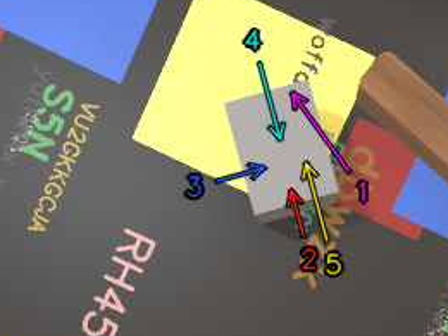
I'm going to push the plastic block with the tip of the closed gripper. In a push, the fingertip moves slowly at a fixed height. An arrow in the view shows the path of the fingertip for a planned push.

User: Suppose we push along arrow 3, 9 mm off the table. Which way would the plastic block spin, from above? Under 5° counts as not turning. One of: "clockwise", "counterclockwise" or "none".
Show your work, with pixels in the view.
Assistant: The push goes from (216, 181) to (264, 167).
In the view, it goes mostly right.
The center of mass is at (283, 156). Projected to the push's height, it's at (283, 161).
The push's line passes through the center of mass.
Pushing right, through the center of mass, slides it with almost no turn.
Answer: none
